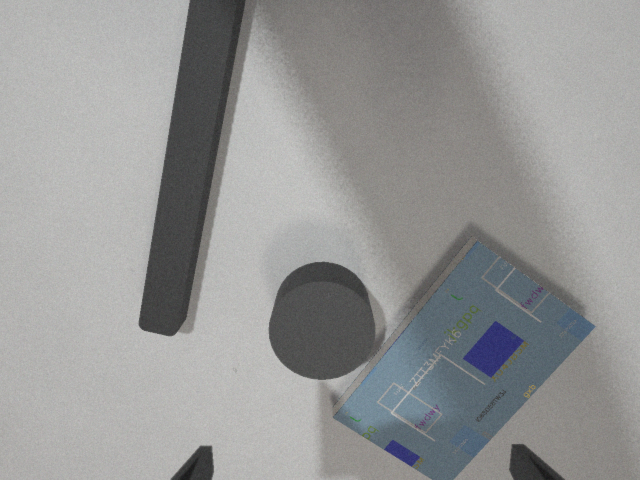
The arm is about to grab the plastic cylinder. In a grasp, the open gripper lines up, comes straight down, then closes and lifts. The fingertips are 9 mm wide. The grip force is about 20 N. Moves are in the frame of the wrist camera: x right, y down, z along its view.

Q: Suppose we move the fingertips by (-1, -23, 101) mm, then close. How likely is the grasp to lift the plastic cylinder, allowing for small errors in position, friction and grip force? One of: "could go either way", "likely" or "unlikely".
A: likely

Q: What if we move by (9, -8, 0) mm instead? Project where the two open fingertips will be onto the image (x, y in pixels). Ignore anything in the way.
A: (244, 432) and (541, 430)

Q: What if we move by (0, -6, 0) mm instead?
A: (213, 438) and (510, 437)

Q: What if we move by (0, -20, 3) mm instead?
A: (215, 390) and (506, 388)

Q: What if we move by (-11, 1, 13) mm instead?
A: (190, 442) and (462, 440)

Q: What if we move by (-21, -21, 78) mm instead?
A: (205, 336) and (397, 334)

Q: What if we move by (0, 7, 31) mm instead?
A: (231, 437) and (475, 435)

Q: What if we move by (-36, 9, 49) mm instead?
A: (151, 423) and (371, 422)
